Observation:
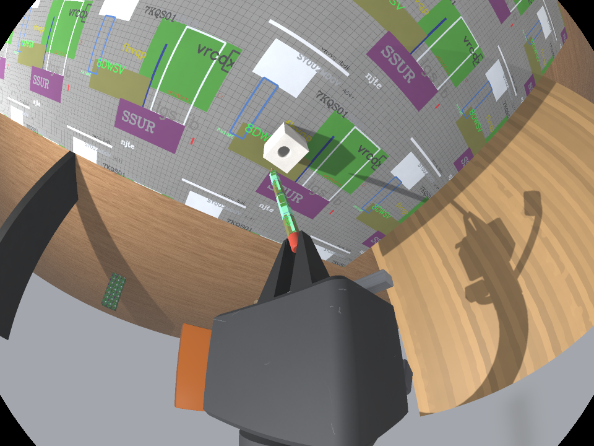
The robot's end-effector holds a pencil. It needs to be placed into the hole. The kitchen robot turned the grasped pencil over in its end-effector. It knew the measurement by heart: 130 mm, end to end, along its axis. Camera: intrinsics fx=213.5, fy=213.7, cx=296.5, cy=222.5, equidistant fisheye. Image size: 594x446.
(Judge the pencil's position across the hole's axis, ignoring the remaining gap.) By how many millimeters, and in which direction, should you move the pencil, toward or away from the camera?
11 mm toward the camera

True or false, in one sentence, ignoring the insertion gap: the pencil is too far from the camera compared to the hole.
True, it is too far from the camera.

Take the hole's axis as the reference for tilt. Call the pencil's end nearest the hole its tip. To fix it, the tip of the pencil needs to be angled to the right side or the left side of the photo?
It needs to be angled to the right side.

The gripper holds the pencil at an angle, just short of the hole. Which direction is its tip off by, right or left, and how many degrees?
Left, 8 degrees

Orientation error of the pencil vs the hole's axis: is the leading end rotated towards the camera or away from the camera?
away

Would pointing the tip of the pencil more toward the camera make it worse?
No

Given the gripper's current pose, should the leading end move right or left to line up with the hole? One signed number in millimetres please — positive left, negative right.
-15

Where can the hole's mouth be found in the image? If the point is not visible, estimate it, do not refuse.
[284, 152]

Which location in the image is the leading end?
[271, 168]

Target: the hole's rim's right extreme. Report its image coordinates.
[290, 152]

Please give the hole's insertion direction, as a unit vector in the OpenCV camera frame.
[-0.09, -0.70, 0.71]

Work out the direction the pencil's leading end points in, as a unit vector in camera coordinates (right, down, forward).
[-0.23, -0.61, 0.75]

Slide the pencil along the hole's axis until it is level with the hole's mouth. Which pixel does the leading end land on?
[271, 160]

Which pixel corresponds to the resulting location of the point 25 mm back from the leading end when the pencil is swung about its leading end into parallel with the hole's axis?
[271, 180]
